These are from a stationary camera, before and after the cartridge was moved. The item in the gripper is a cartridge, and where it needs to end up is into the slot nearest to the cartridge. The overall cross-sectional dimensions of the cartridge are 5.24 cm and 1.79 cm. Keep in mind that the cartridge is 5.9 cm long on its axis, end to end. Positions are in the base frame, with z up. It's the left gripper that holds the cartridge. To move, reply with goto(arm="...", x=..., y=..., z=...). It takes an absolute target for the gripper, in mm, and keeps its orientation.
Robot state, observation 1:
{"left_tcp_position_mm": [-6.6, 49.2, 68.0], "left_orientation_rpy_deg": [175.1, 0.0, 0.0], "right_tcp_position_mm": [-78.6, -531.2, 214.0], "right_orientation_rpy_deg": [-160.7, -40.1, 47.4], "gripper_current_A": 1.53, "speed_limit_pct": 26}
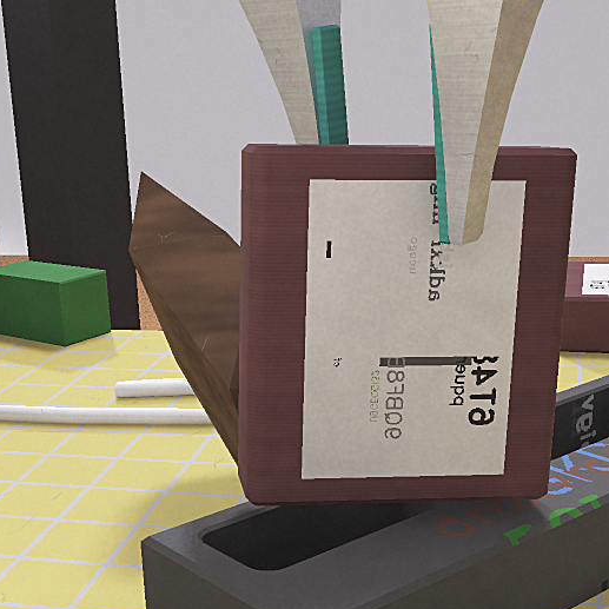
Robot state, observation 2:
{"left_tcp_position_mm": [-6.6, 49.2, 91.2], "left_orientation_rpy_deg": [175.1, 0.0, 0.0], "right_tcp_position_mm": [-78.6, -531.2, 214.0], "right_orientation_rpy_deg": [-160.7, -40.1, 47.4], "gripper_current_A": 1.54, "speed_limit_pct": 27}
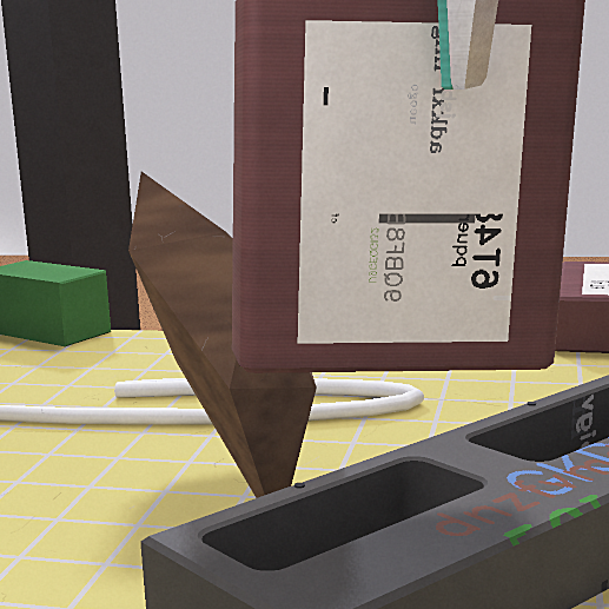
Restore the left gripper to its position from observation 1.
goto(arm="left", x=-6.6, y=49.2, z=68.0)
